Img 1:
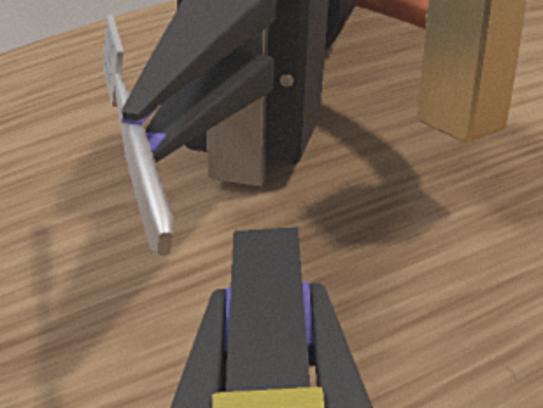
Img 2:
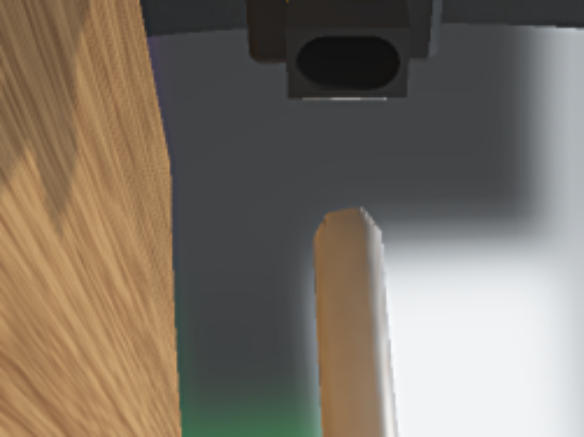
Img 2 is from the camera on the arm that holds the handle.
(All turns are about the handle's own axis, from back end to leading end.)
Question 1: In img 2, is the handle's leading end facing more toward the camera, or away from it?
away
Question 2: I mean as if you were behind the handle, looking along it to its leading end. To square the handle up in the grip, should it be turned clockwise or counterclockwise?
clockwise
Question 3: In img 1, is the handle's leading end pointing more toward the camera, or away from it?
toward
